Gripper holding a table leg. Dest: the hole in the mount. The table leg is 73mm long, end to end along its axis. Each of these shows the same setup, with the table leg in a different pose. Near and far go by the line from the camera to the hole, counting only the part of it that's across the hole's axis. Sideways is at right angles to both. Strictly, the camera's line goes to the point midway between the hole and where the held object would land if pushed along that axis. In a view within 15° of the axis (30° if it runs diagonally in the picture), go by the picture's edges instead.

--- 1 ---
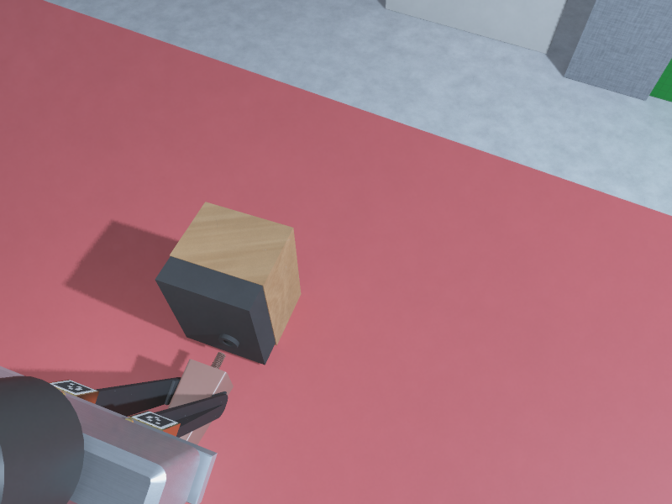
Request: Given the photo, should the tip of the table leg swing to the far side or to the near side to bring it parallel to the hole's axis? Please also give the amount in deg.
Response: 0°
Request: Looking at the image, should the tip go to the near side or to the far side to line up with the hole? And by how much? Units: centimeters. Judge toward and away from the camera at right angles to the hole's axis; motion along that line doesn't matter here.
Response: 0.0 cm
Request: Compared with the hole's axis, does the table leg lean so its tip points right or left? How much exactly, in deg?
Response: 0°
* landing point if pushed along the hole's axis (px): (227, 343)
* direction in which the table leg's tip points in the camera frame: [0.34, -0.77, 0.54]
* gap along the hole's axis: 0.8 cm

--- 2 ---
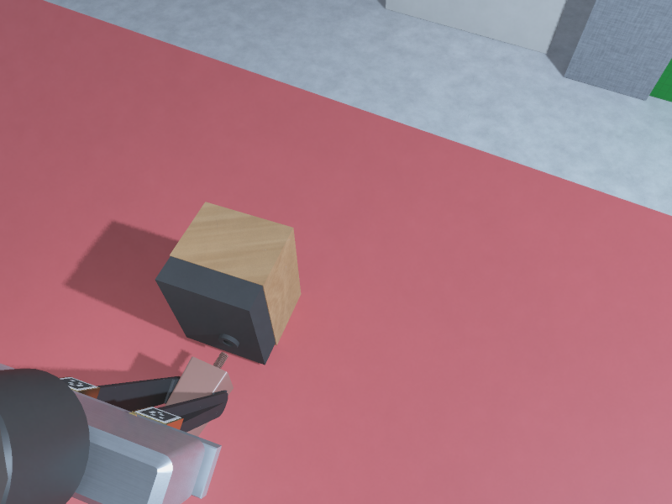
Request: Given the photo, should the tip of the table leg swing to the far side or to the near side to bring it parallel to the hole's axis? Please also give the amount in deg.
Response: near side, 1°
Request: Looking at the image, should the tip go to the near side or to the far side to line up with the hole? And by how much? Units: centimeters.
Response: far side, 0.1 cm
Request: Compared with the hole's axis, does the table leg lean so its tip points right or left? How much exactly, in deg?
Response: right, 5°
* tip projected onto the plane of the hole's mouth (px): (230, 344)
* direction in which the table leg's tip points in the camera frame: [0.41, -0.72, 0.56]
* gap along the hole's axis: 0.8 cm

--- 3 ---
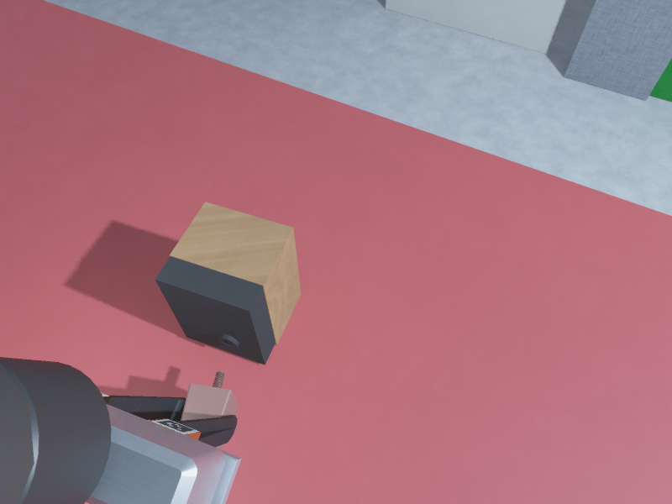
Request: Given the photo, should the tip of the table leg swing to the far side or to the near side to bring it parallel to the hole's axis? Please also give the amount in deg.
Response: near side, 4°
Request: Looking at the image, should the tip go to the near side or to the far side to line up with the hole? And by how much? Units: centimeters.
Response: far side, 0.8 cm
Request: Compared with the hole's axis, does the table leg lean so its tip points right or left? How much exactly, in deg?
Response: left, 10°
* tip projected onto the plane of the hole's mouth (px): (236, 343)
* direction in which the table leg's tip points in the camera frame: [0.16, -0.81, 0.57]
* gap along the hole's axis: 2.2 cm

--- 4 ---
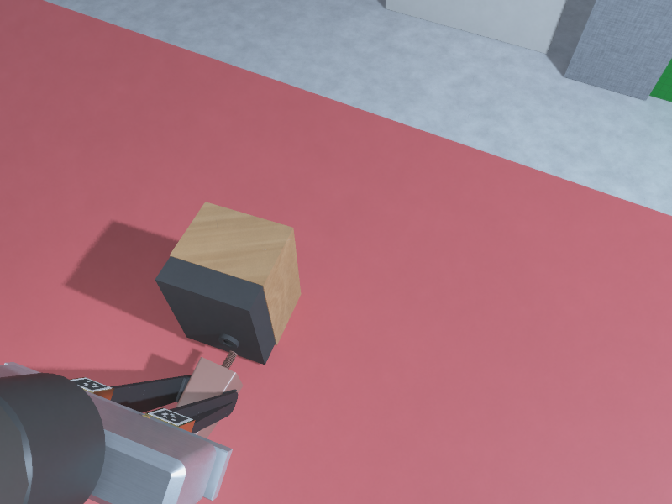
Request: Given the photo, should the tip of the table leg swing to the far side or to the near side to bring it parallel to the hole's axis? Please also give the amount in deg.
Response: far side, 4°
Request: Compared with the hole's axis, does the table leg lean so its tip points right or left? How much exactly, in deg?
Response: right, 3°
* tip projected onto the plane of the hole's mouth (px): (236, 347)
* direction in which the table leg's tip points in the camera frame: [0.42, -0.77, 0.48]
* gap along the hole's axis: 0.4 cm

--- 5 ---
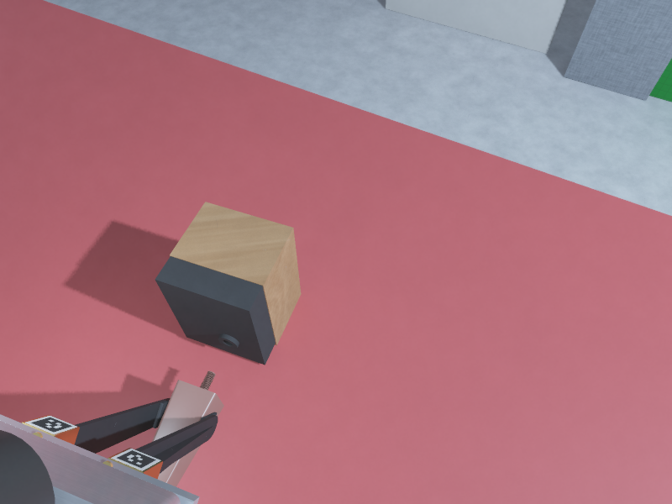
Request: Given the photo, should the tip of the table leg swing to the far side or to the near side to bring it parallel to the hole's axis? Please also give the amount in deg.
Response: far side, 2°
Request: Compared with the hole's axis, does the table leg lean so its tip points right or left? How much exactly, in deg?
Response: left, 1°
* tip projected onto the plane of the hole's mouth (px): (227, 343)
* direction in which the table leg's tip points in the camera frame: [0.34, -0.79, 0.51]
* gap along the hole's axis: 2.2 cm

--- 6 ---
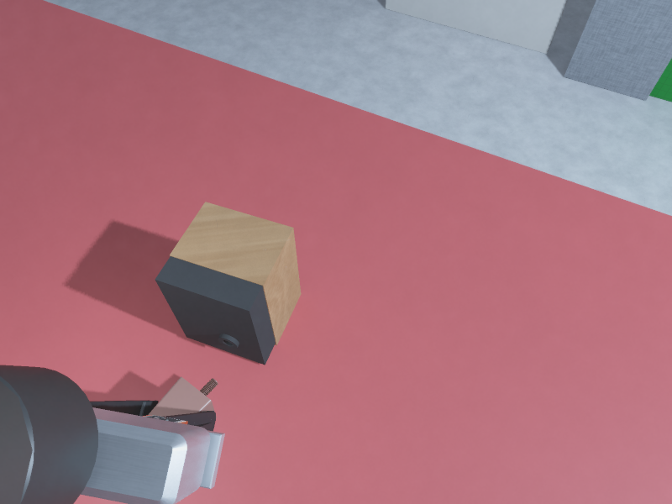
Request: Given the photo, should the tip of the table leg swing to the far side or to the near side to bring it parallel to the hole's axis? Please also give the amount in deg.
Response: near side, 1°
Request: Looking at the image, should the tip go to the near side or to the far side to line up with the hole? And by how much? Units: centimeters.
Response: 0.0 cm
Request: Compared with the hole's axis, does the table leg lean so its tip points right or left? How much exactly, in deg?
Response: right, 17°
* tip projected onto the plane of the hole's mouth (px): (233, 346)
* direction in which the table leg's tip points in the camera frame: [0.58, -0.59, 0.56]
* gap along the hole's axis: 2.6 cm
